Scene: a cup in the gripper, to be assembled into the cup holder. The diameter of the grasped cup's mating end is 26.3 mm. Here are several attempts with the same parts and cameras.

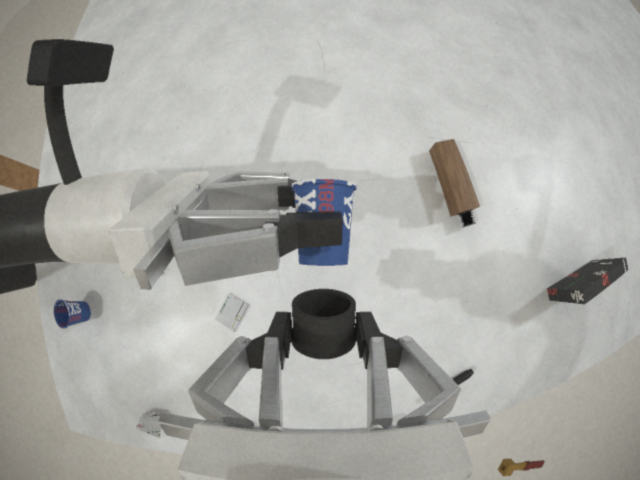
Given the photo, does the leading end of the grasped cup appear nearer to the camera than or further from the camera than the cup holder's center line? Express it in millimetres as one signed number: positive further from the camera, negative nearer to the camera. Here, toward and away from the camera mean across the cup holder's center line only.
+5
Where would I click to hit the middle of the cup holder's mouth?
(323, 302)
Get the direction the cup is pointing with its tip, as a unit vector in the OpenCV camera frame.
[-0.01, 1.00, -0.01]

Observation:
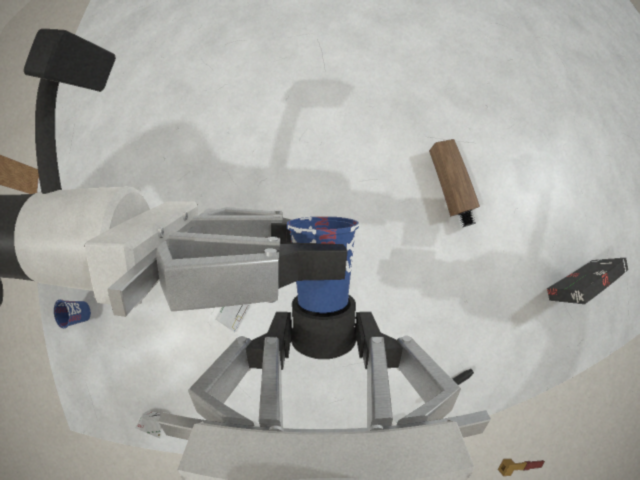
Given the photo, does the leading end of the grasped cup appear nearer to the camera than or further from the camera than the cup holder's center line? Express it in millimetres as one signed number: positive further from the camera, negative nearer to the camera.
-4
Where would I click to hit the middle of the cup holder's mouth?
(323, 302)
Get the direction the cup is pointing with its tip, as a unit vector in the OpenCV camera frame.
[0.01, 0.97, 0.25]

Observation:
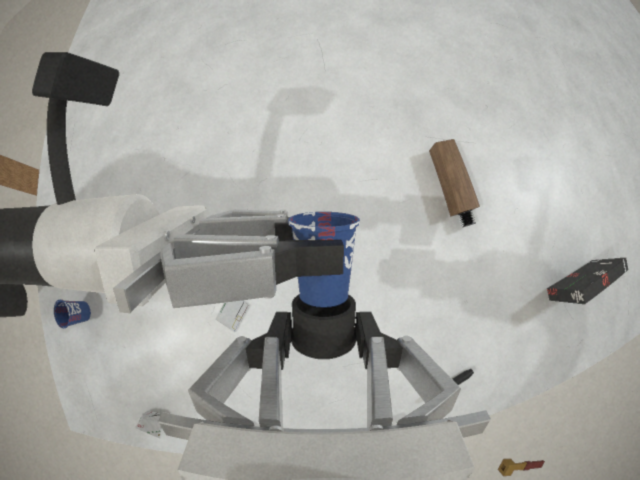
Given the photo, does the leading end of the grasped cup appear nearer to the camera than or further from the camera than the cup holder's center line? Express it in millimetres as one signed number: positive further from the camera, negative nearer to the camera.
0
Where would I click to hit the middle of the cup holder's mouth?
(323, 302)
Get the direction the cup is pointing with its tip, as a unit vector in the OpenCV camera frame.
[0.00, 0.96, 0.29]
